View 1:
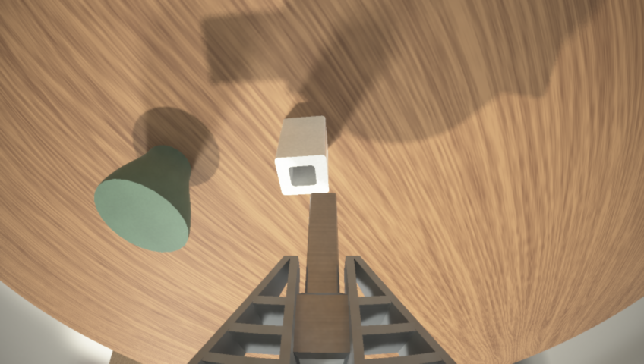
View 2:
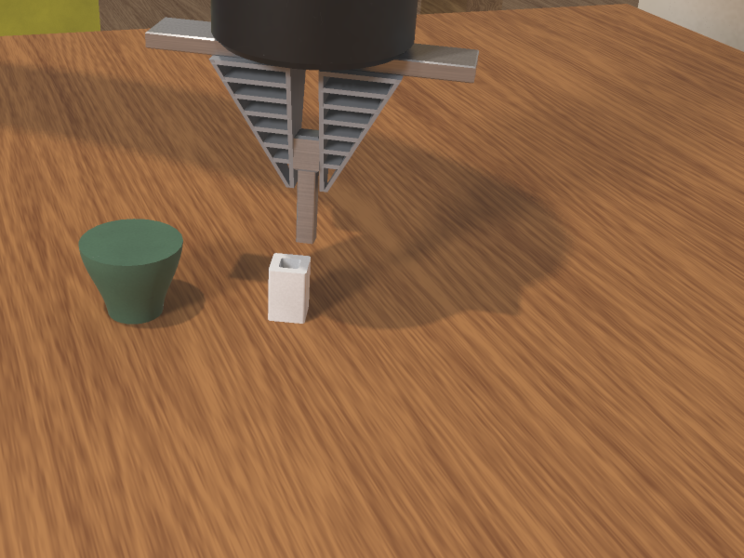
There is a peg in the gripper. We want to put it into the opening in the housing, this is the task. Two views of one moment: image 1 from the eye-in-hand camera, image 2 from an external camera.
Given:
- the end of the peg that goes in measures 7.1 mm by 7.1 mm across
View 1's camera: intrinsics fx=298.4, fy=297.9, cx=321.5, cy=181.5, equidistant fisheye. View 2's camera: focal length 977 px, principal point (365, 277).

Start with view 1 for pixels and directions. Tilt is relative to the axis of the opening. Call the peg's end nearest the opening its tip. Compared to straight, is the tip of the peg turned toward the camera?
No

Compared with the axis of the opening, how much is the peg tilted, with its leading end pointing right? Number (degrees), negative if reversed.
1

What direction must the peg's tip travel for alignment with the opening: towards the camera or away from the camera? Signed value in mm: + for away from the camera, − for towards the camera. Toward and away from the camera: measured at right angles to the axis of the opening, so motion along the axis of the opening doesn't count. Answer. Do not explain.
0.7

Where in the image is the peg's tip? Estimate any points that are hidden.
(323, 202)

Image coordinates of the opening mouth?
(302, 176)

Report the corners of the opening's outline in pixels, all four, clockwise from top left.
(287, 166), (314, 165), (317, 185), (291, 186)

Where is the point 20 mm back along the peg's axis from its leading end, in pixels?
(322, 262)

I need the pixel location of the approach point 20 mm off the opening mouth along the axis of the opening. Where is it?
(299, 227)

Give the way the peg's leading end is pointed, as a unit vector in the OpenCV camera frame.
[0.01, -0.65, 0.76]

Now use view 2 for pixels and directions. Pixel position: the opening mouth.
(289, 263)

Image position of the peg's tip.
(306, 239)

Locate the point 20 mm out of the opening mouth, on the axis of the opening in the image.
(291, 218)

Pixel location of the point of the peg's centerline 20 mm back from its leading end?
(307, 192)

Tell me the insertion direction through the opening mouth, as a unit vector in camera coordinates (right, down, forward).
[-0.06, 0.87, 0.49]

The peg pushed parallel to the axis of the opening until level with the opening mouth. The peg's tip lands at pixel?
(305, 264)

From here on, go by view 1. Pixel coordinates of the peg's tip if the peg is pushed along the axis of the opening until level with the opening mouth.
(323, 175)
